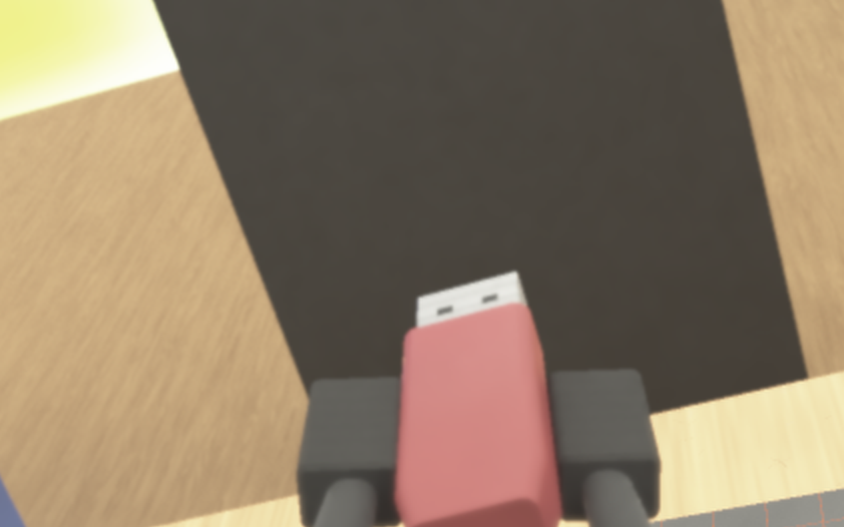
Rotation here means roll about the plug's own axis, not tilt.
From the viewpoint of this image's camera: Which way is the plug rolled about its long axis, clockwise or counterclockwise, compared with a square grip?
Counterclockwise

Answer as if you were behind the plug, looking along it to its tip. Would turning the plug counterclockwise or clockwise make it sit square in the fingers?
Clockwise

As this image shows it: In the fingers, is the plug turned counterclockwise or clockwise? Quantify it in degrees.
Counterclockwise, 14°

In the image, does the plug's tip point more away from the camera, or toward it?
Away
